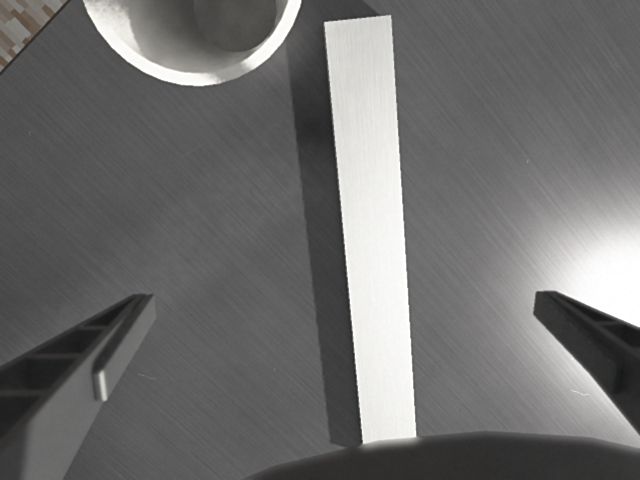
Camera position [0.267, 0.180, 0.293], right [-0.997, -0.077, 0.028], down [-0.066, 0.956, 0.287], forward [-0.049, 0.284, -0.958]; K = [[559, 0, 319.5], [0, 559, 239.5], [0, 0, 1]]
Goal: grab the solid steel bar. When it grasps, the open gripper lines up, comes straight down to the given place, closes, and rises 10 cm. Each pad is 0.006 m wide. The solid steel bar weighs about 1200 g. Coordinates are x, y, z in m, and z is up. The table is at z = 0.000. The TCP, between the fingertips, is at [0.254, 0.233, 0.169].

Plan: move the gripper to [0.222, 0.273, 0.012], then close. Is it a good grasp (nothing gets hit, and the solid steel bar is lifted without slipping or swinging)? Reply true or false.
true

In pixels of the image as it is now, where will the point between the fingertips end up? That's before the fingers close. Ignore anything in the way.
[376, 262]

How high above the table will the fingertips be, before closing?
0.012 m

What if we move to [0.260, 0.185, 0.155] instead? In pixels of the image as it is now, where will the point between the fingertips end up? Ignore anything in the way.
[332, 94]

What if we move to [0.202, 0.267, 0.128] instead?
[481, 361]

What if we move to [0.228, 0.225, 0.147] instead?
[435, 254]
